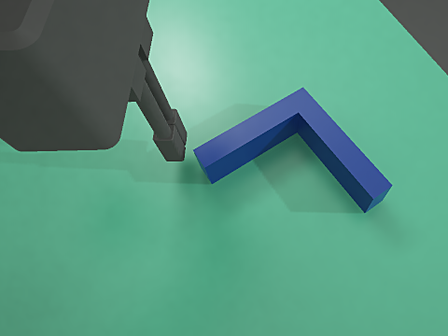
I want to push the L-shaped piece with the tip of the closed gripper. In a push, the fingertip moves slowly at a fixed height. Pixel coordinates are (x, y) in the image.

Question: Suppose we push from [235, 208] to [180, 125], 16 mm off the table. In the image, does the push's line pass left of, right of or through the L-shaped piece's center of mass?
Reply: Left of it

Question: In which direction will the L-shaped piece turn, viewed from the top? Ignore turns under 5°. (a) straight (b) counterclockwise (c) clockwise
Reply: c
